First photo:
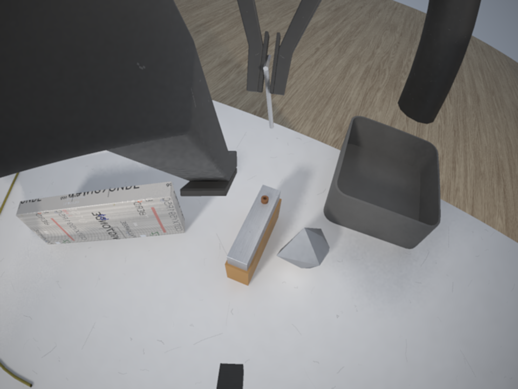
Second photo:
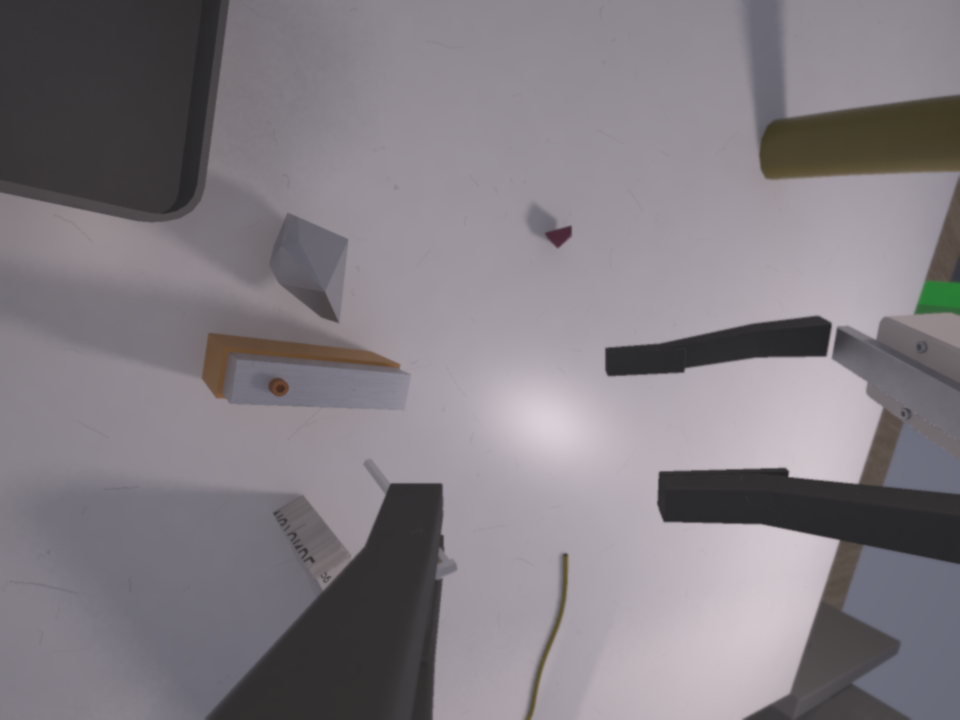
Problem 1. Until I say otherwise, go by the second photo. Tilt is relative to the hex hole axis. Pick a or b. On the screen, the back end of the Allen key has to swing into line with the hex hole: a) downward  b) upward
b

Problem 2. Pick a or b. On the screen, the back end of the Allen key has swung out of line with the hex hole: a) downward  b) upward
a

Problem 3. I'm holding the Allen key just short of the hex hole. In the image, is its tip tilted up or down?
Up

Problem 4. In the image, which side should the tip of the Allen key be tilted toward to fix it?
Left

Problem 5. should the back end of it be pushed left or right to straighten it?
right
